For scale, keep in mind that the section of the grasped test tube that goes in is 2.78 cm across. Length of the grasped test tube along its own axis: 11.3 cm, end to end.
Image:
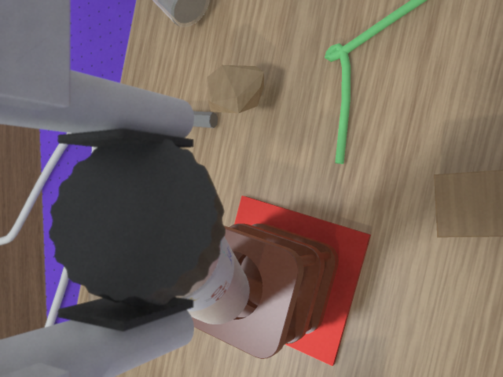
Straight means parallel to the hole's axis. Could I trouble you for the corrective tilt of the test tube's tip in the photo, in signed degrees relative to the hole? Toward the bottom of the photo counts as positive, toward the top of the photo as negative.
-10°
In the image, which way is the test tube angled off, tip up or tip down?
Tip down
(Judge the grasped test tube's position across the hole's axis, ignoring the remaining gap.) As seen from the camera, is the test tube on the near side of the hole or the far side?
far
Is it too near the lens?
No
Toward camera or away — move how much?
3 mm toward the camera.
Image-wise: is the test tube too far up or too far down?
Too far down
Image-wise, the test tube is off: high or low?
Low
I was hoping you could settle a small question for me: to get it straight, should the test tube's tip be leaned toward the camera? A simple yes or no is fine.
Yes
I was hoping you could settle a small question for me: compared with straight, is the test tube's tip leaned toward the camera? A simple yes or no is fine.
No
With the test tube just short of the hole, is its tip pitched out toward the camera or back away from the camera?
Back away from the camera
